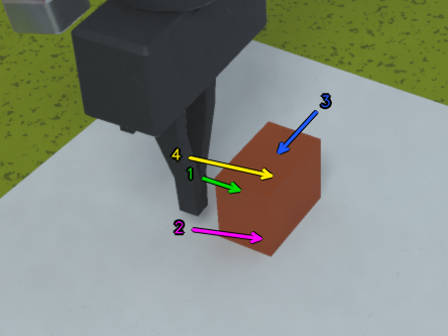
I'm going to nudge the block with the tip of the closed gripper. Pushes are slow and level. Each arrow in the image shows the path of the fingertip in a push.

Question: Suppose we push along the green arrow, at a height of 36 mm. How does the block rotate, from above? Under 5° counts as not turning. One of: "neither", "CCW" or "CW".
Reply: CCW

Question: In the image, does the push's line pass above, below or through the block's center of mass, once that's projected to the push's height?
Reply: Below it

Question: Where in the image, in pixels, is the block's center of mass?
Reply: (269, 187)

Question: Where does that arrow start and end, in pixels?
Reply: From (203, 178) to (238, 190)
